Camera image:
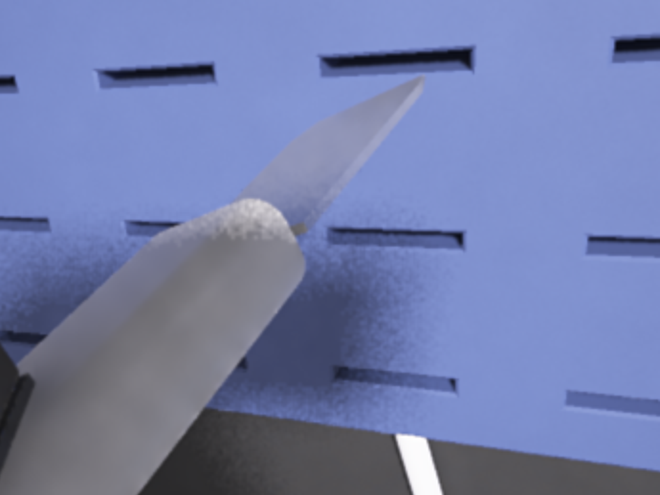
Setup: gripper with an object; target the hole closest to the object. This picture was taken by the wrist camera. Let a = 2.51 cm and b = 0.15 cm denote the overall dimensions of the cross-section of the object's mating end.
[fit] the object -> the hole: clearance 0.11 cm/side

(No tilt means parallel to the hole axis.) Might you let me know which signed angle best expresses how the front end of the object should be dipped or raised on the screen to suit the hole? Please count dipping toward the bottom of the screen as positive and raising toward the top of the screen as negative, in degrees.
+6.0°
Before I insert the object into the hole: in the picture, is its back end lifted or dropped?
Dropped
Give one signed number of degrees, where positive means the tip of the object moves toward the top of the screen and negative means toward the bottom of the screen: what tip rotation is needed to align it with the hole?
-6.0
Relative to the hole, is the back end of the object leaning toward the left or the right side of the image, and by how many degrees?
Toward the left side, 4.1 degrees
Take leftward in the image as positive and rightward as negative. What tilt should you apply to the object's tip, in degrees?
4.1°
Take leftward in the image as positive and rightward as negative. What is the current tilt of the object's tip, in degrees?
-4.1°
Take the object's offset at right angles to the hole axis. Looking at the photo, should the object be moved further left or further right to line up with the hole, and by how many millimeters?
Further right, 1.9 mm
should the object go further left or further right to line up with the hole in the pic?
further right
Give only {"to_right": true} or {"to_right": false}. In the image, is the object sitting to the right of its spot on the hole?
{"to_right": false}
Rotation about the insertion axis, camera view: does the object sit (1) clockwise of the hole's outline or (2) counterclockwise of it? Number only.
2
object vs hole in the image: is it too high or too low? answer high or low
low
